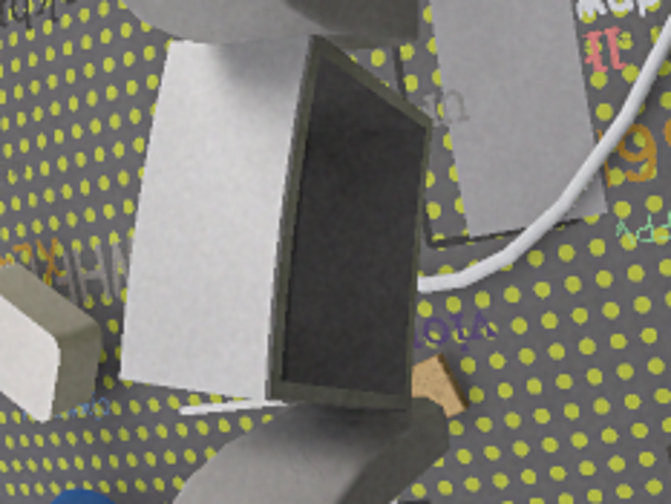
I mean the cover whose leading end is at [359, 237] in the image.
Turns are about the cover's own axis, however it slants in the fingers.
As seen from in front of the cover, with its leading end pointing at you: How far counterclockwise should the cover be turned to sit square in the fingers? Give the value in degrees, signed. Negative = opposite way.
19

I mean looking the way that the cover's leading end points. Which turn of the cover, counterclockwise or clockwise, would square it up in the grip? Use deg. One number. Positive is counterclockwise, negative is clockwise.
-19
